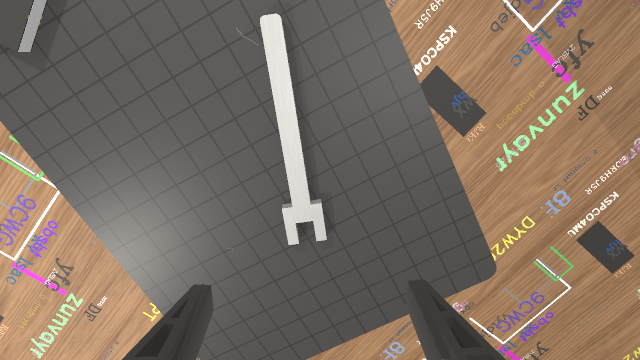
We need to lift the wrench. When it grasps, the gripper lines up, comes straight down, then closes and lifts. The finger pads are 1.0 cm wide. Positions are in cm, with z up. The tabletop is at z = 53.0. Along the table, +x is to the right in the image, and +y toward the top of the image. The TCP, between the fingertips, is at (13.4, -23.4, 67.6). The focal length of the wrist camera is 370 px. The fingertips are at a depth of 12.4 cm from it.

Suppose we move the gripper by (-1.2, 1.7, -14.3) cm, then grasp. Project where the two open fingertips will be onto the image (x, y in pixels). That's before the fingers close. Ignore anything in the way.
(243, 144) and (338, 143)

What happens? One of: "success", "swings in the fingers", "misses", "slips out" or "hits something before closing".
success

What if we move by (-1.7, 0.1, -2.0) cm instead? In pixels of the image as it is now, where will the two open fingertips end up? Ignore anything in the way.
(180, 263) and (350, 260)
